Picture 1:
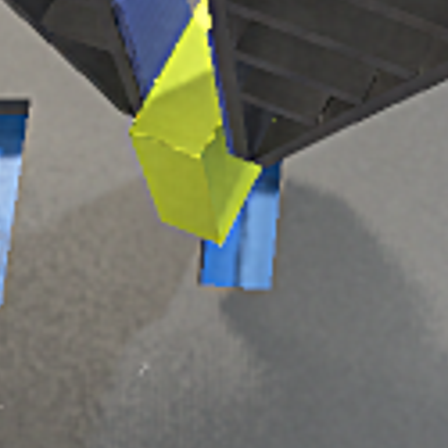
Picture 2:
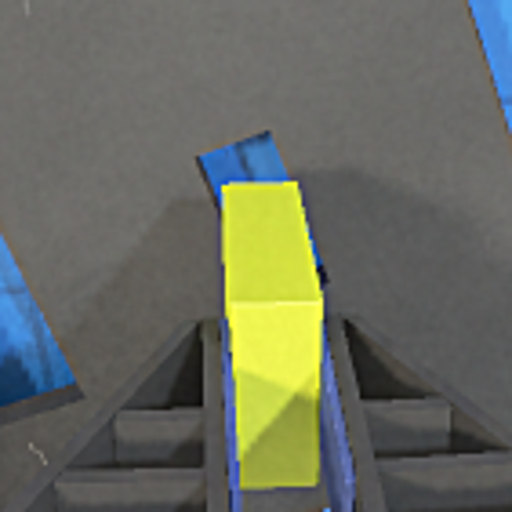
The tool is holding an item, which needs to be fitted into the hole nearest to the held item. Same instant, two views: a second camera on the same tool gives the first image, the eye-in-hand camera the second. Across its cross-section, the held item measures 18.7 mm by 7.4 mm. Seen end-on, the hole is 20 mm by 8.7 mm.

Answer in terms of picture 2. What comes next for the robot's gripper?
Turn the item 20° counterclockwise, as seen from its back end. Move the item 1 mm right and 1 mm away from the camera. Then slide it straight in.
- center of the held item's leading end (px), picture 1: [228, 162]
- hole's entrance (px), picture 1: [241, 208]
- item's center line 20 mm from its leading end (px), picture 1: [214, 82]
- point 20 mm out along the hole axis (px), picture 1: [229, 142]
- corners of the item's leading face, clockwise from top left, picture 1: [234, 82], [294, 105], [222, 246], [161, 221]
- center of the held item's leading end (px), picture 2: [260, 266]
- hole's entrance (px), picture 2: [263, 222]
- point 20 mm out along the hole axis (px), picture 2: [276, 309]
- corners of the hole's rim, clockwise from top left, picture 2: [194, 158], [269, 130], [329, 282], [258, 308]
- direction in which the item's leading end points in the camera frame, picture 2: [-0.01, -0.38, 0.93]
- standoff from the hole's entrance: 12 mm
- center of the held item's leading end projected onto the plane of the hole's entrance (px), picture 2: [254, 216]
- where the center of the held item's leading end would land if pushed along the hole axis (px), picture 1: [235, 200]
